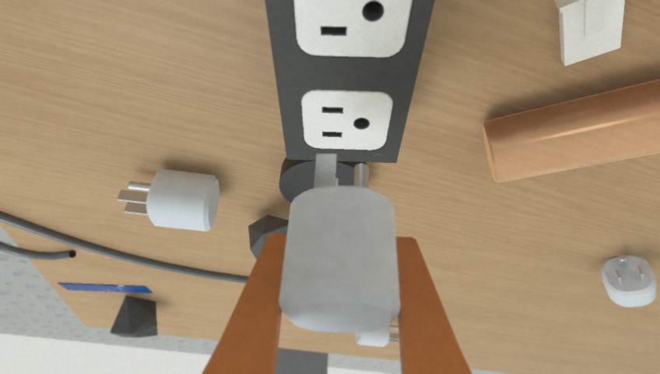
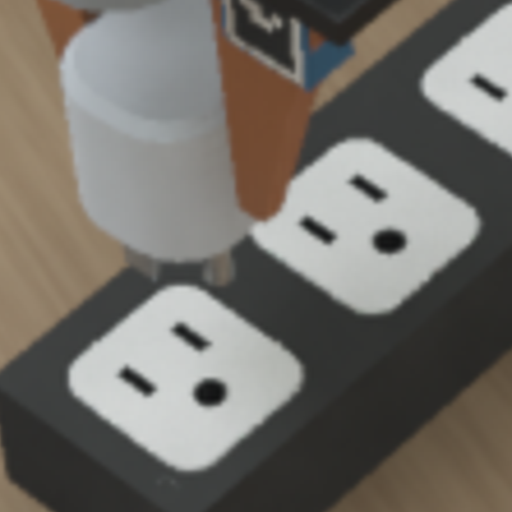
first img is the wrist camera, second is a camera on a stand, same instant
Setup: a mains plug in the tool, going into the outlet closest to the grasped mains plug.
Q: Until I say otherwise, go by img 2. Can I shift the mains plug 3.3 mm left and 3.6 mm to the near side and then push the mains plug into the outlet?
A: Not yet. Twist the mains plug 3.7 degrees clockwise, as seen from its tail end. Then make that move, and slide it straight in.
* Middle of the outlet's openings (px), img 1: (345, 123)
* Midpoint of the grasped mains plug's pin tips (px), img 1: (343, 167)
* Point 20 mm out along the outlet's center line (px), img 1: (345, 164)
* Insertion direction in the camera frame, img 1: [0.04, -0.81, 0.58]
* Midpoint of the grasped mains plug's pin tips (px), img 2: (191, 259)
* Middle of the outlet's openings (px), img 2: (185, 374)
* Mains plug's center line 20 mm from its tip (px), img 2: (181, 178)
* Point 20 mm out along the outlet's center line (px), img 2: (175, 298)
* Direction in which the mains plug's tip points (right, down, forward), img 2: [0.03, 0.58, 0.81]
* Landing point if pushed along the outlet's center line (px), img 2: (203, 355)
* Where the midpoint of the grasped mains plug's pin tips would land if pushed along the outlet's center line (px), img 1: (344, 113)

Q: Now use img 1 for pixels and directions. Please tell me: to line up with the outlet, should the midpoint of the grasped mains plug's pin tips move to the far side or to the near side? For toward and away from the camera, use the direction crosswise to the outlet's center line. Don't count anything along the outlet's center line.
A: Far side

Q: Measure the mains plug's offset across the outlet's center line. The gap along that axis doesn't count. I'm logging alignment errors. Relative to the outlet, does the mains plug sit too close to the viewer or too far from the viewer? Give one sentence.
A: It sits too close to the viewer.

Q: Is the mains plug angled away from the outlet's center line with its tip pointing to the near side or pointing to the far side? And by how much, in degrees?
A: Near side, 0.1 degrees
